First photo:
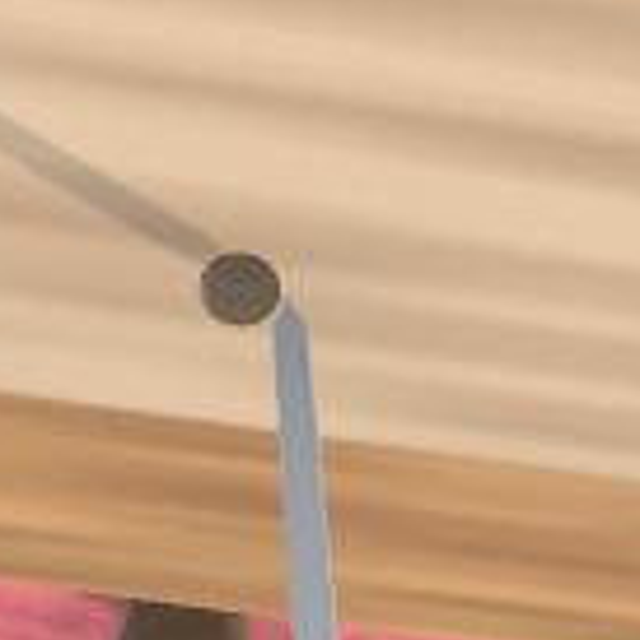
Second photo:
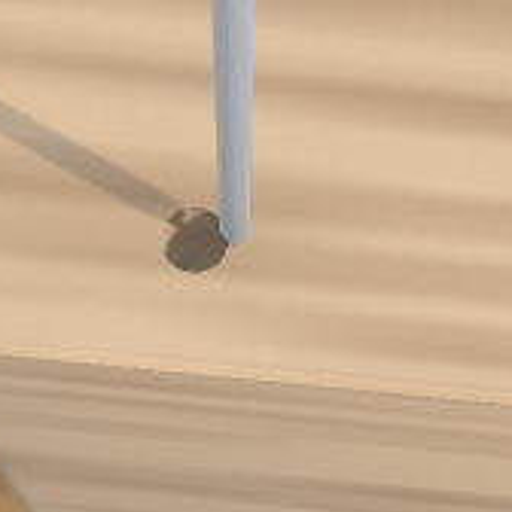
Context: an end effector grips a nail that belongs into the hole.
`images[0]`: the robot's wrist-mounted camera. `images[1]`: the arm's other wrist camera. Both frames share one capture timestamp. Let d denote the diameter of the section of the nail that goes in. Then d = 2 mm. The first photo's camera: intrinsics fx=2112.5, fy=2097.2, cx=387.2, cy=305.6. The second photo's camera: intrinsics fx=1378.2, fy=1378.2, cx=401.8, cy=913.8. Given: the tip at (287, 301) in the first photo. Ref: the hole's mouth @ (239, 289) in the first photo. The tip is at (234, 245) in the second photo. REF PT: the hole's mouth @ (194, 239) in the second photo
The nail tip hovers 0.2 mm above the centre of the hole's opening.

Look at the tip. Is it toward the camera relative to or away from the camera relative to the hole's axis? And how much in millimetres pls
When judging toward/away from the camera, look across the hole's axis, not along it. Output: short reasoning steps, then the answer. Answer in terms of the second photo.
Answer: The second photo: tip at (234, 245), hole at (194, 239)
The first photo: tip at (287, 301), hole at (239, 289)
Let g be the gap along the axis, d the offset away from the second photo's camera, and s the offset to the right in the second photo
s ≈ 2.5 mm
In the second photo it looks -0.8 mm out along the axis: 0.5 g + 0.86 d - 0.02 s = -0.8
In the first photo it looks 0.3 mm out along the axis: 0.43 g - 0.86 d - 0.26 s = 0.3
Solving: g = 0.2 mm, d = -1.0 mm
Final answer: toward, 1.0 mm
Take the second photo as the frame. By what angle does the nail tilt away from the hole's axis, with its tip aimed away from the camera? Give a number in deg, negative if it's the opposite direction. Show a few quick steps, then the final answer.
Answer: If it were straight, the nail would be seen about 30° from end-on
It's seen about 22° from end-on
Its back end leans 30 - 22 = 8° toward the camera, so its tip points away from the camera
Final answer: 8
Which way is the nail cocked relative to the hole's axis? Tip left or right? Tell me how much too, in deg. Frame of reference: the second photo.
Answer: left, 4°
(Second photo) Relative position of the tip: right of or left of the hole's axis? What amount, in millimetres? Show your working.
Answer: Tip at (234, 245), hole at (194, 239)
Gap along the axis ≈ 0.2 mm
Pushed straight in, it lands at (234, 246)
Its miss has a component of 37.9 px right
Scale that way ≈ 14.98 px/mm
Offset = 37.9 / 14.98 = 2.5 mm
Final answer: right, 2.5 mm
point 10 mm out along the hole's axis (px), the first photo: (227, 372)
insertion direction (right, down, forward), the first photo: [0.00, -0.43, 0.90]
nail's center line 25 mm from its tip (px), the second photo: (232, 35)
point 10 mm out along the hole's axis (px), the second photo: (173, 146)
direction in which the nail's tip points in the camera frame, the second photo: [-0.12, -0.07, 0.99]
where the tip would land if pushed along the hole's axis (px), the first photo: (287, 299)
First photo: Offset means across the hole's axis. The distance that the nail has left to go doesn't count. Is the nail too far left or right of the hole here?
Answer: right
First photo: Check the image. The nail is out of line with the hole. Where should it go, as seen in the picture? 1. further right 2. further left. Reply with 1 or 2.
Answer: 2
